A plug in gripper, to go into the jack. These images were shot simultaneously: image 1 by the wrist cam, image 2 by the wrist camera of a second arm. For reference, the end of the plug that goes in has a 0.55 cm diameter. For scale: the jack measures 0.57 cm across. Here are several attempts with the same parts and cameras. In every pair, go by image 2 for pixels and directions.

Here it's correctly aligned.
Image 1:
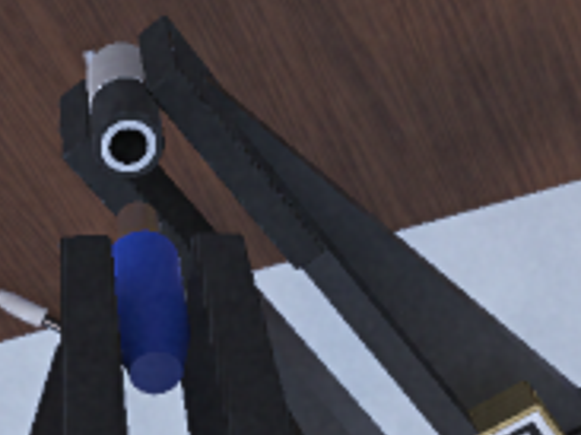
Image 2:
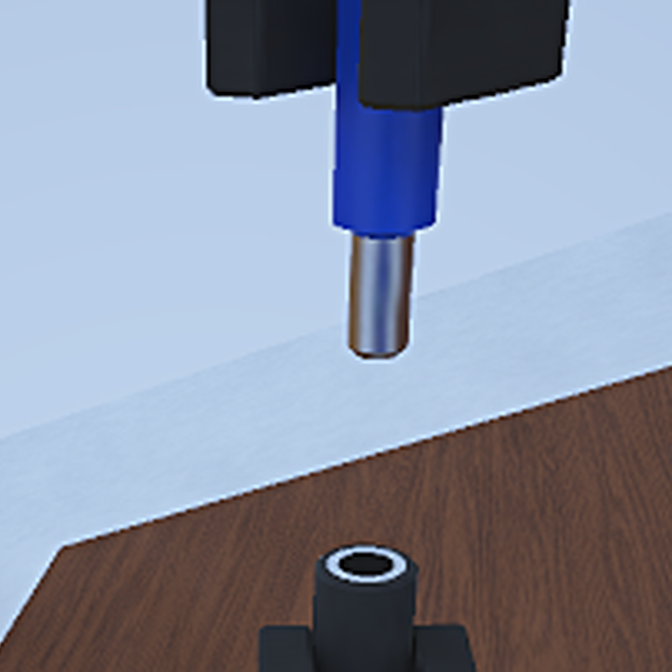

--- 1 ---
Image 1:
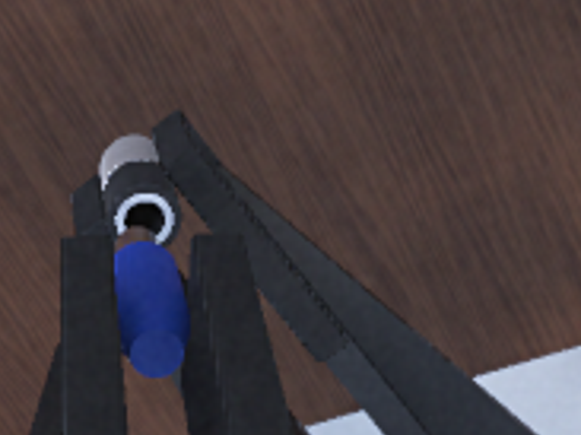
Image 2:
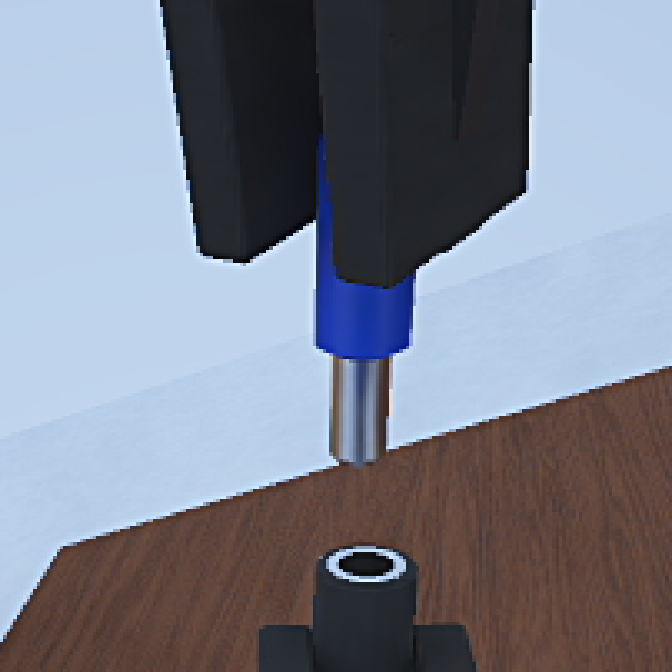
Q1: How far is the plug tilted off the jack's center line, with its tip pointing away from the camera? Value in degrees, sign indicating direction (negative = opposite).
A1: 0.0
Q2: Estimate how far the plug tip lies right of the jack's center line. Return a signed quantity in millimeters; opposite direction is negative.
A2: -1.4
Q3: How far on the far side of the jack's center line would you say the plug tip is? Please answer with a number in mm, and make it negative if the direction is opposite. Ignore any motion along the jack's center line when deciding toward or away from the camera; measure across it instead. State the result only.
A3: +1.2
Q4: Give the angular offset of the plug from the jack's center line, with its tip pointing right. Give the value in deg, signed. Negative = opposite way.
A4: 0.0
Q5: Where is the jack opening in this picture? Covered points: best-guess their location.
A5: [366, 564]
